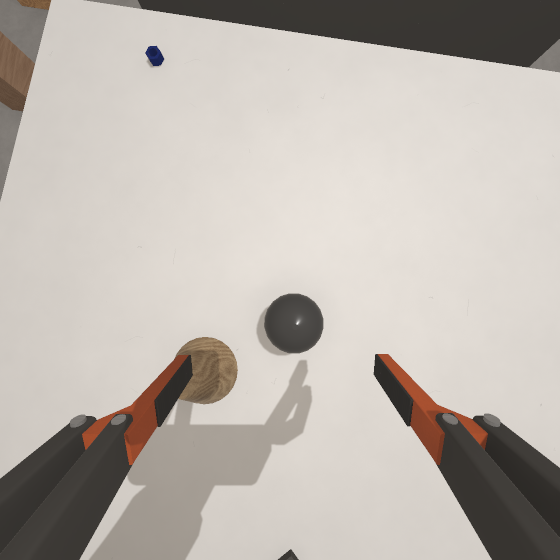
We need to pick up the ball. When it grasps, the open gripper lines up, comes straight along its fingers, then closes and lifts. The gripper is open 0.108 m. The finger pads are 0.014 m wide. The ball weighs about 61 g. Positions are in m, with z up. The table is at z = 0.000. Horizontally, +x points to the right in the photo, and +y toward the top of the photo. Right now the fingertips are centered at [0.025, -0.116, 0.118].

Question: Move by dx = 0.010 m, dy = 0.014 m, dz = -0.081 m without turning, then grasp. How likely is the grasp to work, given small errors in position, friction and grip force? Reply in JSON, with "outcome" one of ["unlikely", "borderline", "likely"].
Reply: {"outcome": "likely"}

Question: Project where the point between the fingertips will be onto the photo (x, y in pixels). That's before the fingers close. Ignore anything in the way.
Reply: [293, 323]

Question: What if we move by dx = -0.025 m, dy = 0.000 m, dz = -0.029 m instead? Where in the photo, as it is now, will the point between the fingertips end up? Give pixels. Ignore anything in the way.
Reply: [248, 352]

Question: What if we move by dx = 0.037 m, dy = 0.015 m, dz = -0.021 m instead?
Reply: [336, 333]

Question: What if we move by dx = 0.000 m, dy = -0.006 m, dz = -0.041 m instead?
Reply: [282, 356]

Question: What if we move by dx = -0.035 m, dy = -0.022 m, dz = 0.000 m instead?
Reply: [223, 402]

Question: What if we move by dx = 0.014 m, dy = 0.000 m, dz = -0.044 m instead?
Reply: [301, 347]

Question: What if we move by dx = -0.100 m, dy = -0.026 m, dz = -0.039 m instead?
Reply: [152, 382]

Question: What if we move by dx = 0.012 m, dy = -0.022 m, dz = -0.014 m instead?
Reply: [301, 393]

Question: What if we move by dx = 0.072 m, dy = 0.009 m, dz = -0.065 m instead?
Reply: [364, 331]
